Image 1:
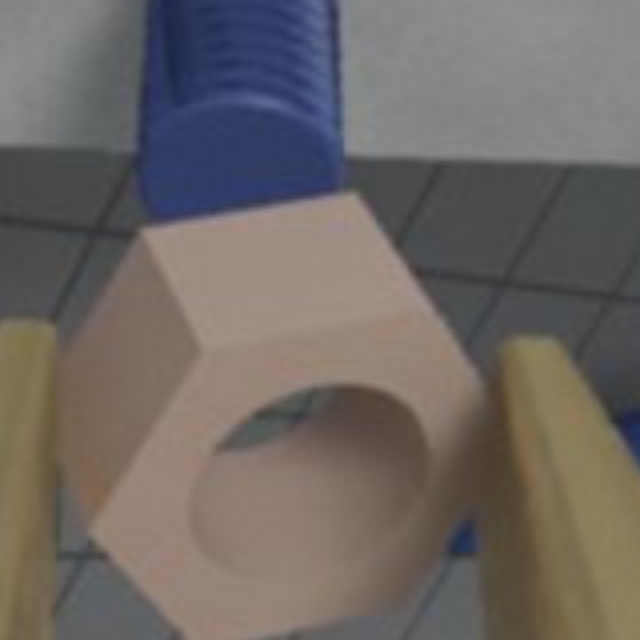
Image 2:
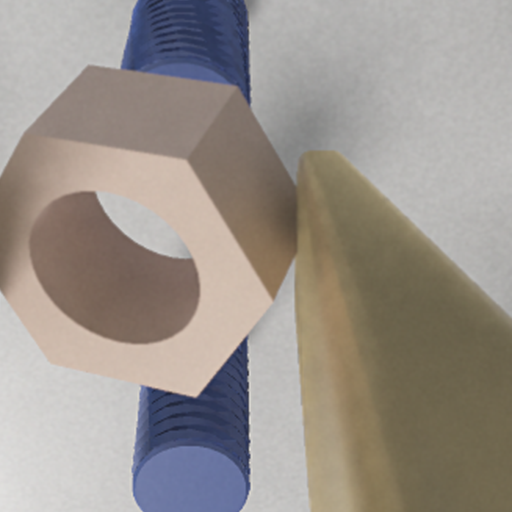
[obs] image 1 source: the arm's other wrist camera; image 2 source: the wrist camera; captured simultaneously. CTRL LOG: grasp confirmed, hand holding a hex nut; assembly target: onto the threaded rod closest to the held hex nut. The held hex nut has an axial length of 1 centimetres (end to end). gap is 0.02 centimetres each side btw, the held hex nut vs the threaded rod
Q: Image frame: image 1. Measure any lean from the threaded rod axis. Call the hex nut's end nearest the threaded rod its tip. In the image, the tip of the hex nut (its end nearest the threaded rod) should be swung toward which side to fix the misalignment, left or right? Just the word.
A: right

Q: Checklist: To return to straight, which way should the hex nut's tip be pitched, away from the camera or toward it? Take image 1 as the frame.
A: The tip should be pitched 4° toward the camera.

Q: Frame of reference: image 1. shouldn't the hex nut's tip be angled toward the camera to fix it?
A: yes

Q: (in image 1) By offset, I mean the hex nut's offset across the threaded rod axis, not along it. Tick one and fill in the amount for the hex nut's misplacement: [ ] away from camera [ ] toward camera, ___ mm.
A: Away from camera, 1.1 mm

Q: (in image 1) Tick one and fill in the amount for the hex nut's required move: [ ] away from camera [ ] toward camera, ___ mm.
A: Toward camera, 1.1 mm

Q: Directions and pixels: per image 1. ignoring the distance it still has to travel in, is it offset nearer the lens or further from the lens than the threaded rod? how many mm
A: further from the lens, 1.1 mm
